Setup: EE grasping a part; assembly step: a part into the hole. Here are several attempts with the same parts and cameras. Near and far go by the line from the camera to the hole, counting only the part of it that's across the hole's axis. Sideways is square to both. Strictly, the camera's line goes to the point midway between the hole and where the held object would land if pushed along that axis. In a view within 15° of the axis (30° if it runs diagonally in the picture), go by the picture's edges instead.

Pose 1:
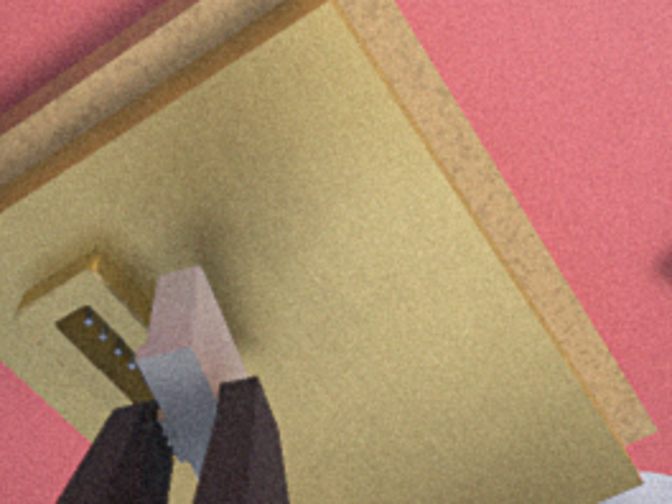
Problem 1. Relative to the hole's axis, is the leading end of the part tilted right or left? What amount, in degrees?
Left, 1°
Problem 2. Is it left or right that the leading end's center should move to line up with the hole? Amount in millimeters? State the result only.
Left, 9.5 mm
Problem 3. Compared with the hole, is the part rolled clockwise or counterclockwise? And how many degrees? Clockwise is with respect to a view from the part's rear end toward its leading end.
Clockwise, 17°
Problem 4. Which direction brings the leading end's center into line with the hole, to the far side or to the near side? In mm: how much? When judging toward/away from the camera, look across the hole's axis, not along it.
Far side, 8.0 mm
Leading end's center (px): (211, 340)
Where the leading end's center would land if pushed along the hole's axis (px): (211, 337)

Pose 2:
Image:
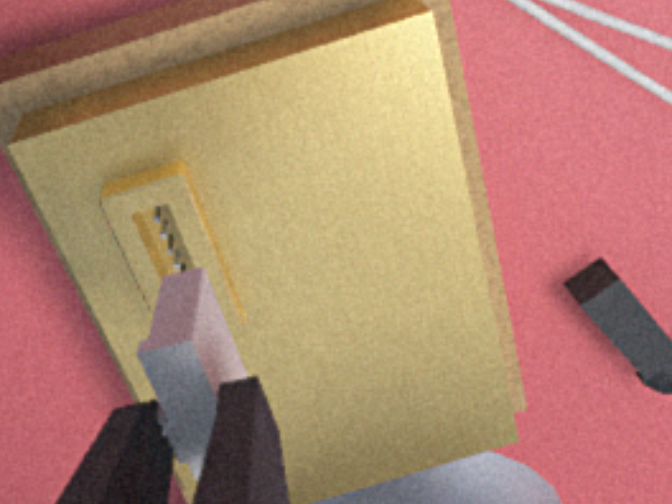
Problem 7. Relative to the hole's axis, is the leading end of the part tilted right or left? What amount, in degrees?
Right, 6°
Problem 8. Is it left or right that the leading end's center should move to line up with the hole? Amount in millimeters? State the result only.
Left, 5.1 mm
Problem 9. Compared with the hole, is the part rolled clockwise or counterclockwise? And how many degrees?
0°
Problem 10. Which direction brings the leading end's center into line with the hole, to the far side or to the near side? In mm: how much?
Far side, 3.7 mm
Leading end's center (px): (213, 345)
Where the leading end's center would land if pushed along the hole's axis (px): (209, 250)

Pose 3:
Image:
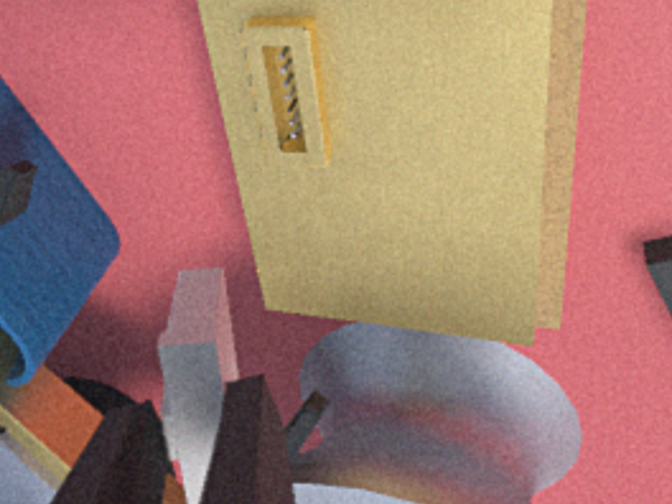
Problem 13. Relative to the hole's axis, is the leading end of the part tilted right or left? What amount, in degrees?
Left, 12°
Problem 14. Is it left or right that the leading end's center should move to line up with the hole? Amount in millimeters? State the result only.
Left, 7.9 mm
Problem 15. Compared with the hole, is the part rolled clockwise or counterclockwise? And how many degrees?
Clockwise, 2°
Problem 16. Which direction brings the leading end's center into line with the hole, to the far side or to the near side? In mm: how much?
Far side, 4.6 mm
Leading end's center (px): (212, 345)
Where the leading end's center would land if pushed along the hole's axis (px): (330, 103)

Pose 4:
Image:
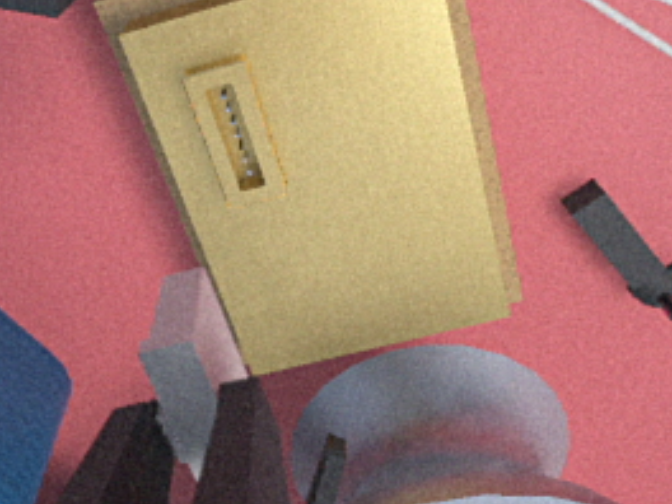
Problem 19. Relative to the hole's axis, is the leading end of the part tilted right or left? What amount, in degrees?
0°
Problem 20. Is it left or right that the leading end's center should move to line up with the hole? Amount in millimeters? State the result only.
0.0 mm
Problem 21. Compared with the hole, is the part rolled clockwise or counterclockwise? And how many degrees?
0°
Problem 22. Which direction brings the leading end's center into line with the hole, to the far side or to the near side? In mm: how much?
0.0 mm
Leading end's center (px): (213, 345)
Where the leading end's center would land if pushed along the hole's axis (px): (236, 139)

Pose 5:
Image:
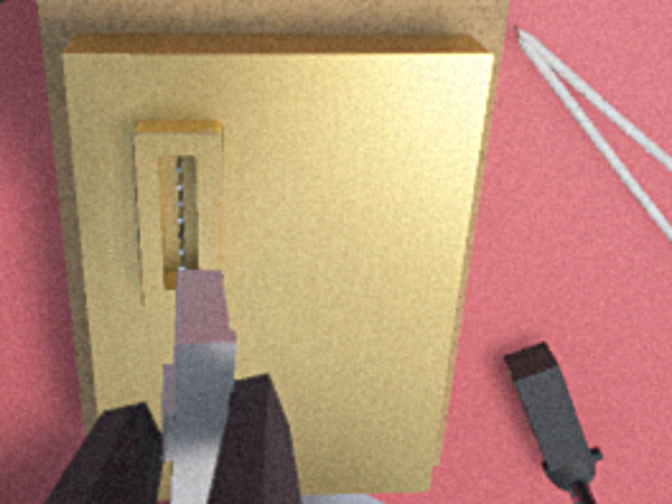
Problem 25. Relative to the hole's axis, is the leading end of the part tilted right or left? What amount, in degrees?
Left, 5°
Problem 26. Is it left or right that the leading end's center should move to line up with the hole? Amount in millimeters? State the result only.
Left, 3.8 mm
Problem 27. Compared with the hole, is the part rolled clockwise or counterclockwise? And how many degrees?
Clockwise, 4°
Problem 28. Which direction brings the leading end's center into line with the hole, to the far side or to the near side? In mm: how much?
Near side, 2.7 mm
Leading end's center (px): (195, 347)
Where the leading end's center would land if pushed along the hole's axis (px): (202, 242)
